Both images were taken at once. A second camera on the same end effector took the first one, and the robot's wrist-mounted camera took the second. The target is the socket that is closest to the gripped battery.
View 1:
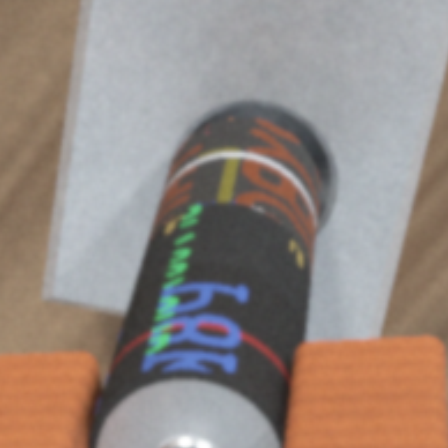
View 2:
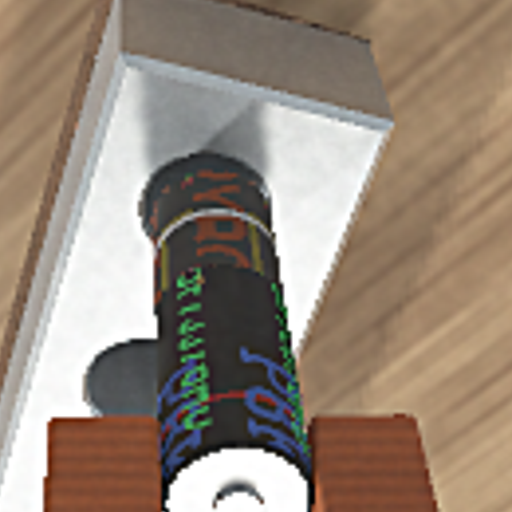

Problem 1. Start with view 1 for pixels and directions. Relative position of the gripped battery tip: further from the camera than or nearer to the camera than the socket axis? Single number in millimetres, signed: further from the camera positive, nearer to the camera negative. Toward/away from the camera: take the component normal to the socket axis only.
-0.1

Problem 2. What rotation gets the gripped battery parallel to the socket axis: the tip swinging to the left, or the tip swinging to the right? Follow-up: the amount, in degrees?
0°

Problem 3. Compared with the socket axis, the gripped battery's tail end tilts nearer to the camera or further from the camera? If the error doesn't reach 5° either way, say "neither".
neither

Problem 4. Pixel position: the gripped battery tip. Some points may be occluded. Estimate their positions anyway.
[243, 189]

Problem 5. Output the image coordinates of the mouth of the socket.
[252, 182]

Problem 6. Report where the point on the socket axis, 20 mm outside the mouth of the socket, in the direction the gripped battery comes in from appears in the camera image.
[237, 270]

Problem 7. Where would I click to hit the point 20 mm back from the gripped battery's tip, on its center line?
[225, 280]

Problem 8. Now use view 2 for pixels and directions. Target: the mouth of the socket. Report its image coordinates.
[205, 209]

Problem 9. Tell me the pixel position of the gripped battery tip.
[211, 221]

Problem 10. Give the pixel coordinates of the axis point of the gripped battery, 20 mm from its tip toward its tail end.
[221, 317]

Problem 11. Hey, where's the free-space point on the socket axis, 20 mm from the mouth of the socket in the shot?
[212, 303]

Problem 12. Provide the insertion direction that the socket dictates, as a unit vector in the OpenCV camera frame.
[0.00, -0.59, 0.81]

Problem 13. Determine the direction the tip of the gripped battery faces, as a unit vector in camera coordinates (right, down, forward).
[0.00, -0.59, 0.81]

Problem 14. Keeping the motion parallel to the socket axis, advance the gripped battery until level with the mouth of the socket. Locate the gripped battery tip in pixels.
[210, 211]

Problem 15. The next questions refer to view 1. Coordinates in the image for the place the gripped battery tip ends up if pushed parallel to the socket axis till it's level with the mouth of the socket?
[245, 180]

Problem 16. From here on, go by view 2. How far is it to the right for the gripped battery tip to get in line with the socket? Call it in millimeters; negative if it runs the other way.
-0.7

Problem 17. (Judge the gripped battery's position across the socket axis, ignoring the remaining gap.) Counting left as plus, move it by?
0.7 mm

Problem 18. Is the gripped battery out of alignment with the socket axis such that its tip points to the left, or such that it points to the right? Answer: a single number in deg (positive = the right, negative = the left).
0

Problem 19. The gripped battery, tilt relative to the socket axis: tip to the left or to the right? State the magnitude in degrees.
0°
